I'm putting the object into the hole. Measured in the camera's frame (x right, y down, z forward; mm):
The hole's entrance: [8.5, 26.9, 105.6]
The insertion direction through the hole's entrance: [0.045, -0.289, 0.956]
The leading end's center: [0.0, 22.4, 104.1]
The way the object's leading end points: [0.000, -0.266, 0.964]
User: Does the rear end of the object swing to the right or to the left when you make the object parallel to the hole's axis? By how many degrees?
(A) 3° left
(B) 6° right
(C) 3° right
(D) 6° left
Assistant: A

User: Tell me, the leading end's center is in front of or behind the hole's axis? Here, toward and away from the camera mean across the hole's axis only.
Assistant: in front

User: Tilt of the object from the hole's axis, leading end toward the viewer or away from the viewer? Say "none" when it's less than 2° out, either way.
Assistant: none

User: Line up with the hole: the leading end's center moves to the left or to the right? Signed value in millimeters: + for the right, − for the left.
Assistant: +8
